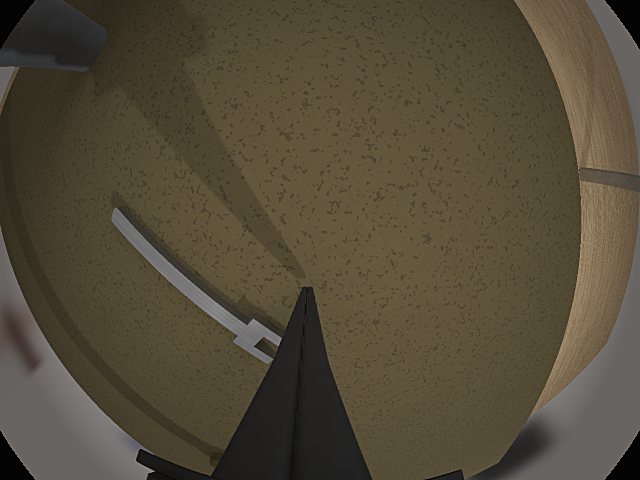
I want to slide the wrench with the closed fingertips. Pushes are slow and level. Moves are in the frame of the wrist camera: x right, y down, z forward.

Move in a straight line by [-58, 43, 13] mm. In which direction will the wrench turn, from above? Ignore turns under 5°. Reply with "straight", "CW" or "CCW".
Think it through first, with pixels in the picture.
The push goes from [307, 288] to [232, 337].
In the picture, it goes mostly left.
The center of mass is at [195, 290].
The push's line passes below the center of mass.
Pushing left, below the center of mass, turns it clockwise.
Answer: CW

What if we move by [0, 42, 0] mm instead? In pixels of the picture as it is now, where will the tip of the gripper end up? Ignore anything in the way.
[308, 349]
